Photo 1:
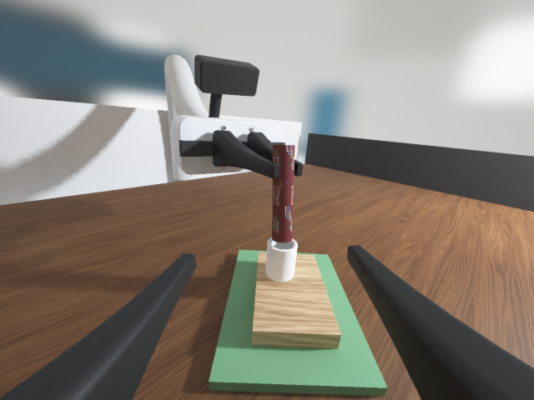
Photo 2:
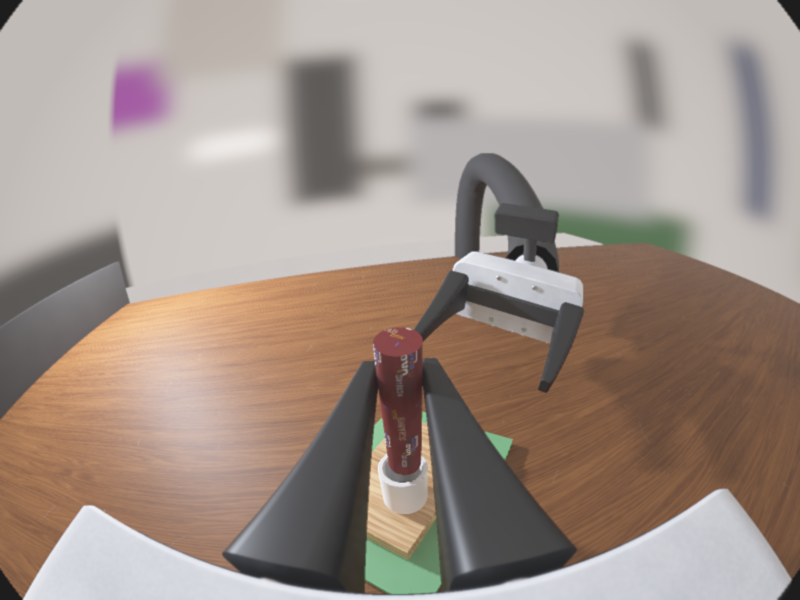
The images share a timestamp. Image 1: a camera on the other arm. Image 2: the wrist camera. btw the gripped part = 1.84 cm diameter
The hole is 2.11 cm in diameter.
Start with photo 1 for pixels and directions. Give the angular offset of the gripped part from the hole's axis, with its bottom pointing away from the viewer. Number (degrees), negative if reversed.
-4
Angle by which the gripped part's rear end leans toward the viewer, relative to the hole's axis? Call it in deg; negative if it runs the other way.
-4
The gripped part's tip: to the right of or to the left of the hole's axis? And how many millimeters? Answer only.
Left, 0.9 mm
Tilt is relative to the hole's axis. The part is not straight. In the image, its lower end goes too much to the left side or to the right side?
right
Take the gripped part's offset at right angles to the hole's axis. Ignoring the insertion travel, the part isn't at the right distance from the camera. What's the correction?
Move it farther from the camera.
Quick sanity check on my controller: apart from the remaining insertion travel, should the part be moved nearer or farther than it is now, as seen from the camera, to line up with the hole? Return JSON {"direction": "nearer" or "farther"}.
{"direction": "farther"}
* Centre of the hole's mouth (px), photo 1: (282, 243)
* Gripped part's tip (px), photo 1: (282, 238)
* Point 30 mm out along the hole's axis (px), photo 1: (285, 213)
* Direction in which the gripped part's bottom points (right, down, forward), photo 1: [0.00, 0.96, 0.27]
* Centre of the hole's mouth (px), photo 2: (402, 467)
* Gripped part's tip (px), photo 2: (404, 461)
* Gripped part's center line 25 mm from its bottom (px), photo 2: (403, 435)
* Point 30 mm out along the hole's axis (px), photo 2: (399, 432)
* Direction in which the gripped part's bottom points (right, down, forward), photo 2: [0.04, 0.88, 0.47]
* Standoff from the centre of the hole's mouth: 5.0 mm
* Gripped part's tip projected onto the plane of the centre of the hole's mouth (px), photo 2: (405, 466)
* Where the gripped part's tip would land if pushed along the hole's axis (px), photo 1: (281, 243)
